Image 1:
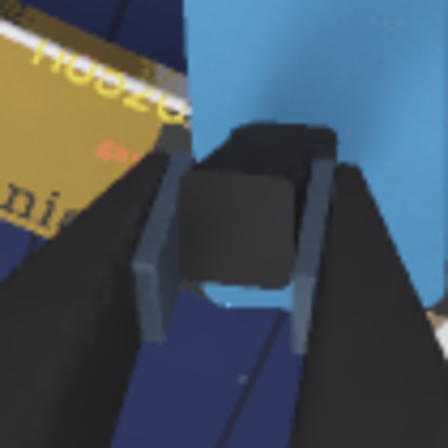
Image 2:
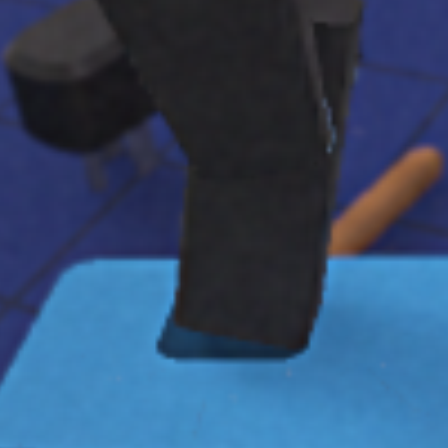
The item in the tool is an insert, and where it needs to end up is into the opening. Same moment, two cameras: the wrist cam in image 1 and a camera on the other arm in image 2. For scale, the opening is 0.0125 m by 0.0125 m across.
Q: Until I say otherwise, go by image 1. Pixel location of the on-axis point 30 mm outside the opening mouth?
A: [249, 304]
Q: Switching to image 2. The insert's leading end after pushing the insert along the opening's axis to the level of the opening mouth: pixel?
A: [252, 324]
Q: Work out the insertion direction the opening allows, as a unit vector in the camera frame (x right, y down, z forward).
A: [0.04, 0.92, 0.40]
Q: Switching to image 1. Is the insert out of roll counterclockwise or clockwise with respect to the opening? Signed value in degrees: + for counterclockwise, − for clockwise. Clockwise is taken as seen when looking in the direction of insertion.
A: -2
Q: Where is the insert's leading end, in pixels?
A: [288, 170]
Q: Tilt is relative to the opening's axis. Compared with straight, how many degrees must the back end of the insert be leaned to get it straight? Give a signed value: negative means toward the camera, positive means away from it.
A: +9°
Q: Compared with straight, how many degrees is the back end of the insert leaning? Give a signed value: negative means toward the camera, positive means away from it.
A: -9°
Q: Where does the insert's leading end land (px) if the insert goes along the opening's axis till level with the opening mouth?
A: [290, 165]
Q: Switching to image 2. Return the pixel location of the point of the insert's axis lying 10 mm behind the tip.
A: [263, 195]
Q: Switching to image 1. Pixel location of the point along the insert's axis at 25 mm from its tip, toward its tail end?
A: [237, 228]
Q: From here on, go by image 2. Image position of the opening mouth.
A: [239, 318]
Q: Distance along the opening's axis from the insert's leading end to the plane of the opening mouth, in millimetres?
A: 1.5 mm
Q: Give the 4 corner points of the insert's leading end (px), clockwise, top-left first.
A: [200, 269], [325, 292], [306, 351], [168, 326]
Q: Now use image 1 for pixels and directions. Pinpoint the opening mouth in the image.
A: [282, 174]
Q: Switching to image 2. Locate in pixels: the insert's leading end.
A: [250, 308]
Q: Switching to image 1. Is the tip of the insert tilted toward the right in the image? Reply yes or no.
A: yes
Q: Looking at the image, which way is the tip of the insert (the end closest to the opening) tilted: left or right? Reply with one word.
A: right
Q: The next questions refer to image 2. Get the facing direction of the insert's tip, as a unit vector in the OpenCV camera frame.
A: [-0.15, 0.94, 0.31]
